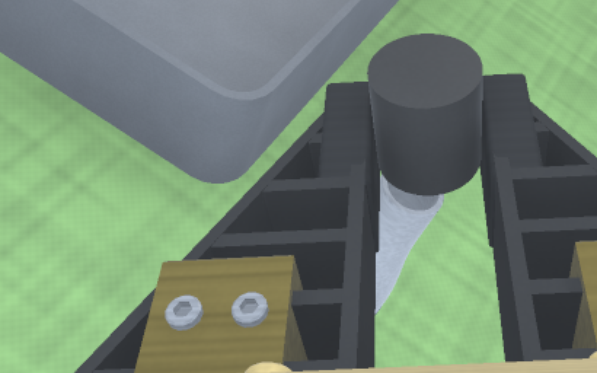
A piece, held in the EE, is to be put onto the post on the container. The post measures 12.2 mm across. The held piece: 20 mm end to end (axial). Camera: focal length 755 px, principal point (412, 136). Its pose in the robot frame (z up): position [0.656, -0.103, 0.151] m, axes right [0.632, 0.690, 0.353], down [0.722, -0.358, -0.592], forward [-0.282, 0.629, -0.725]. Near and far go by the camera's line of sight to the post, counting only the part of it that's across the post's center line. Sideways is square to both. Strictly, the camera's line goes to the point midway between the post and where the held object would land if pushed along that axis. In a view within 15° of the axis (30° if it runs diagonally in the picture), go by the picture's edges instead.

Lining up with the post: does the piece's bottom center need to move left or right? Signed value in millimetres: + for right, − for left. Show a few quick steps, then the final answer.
Bottom at (429, 157), post at (413, 186)
Gap along the axis ≈ 8.8 mm
Pushed straight on, it lands at (411, 185)
Its miss has a component of 2.7 px left
Scale that way ≈ 5.54 px/mm
Offset = 2.7 / 5.54 = 0.5 mm
Answer: 0.5
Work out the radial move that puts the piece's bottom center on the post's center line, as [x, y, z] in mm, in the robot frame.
[0.5, 0.2, 0.0]
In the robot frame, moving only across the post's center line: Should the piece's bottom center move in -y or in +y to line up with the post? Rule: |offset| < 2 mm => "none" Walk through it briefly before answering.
Move right ≈ 0.5 mm, along [0.93, 0.36, 0.00]
Move away from the camera ≈ 0.0 mm, along [-0.36, 0.93, 0.00]
y: 0.5 × 0.36 + 0.0 × 0.93 = 0.2 mm
Answer: none
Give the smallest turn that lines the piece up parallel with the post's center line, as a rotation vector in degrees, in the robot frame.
[-14, 20, 0]
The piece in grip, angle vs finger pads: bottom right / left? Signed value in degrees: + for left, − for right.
0
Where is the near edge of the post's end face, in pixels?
(399, 209)
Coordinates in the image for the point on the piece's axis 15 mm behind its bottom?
(426, 92)
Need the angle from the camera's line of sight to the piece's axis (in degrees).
43 degrees
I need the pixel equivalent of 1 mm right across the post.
5.5
